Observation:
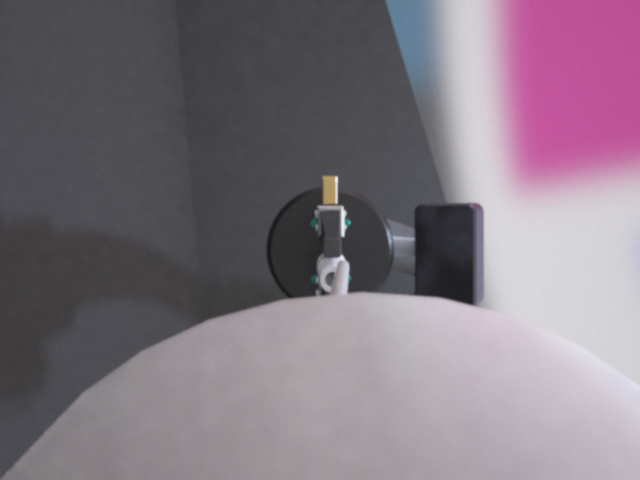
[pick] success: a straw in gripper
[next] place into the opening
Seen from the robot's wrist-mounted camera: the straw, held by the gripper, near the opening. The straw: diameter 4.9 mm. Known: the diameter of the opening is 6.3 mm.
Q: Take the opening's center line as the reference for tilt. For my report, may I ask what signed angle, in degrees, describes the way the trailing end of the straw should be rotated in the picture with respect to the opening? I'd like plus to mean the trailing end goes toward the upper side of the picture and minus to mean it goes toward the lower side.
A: +2°
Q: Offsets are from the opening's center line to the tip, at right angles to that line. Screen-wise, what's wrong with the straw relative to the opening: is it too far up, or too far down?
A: It's too far up on the screen.
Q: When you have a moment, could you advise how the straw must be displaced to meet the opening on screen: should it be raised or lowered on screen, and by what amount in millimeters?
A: Lowered, 5.9 mm
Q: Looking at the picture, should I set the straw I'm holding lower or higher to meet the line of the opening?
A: lower
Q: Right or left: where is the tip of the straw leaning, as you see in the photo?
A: right
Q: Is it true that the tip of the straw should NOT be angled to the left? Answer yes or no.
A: no
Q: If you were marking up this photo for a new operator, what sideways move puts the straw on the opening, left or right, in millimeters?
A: Left, 3.8 mm
